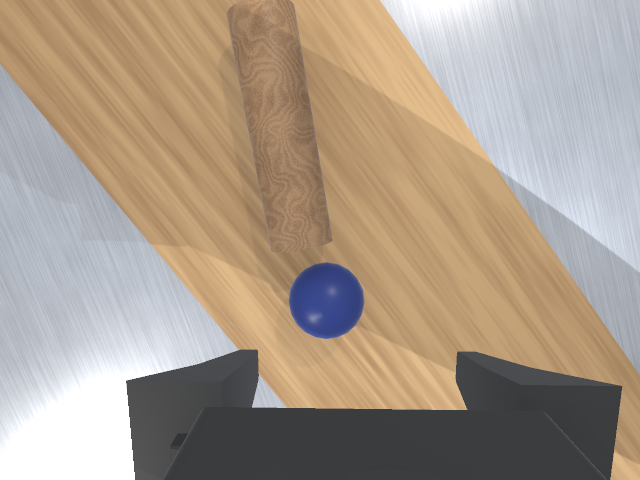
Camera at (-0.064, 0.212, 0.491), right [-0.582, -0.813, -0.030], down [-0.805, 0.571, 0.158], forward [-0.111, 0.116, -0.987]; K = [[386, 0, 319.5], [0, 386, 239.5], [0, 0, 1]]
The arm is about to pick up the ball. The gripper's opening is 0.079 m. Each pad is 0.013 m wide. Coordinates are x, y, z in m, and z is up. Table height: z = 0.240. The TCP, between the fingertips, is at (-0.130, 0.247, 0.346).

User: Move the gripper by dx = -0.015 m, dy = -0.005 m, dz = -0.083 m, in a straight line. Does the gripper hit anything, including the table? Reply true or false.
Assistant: true

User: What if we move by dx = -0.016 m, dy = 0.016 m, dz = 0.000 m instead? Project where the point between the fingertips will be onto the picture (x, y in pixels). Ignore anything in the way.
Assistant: (347, 414)

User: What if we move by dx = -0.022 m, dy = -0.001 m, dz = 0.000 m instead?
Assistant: (389, 405)

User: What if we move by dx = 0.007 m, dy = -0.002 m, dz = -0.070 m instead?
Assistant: (344, 295)
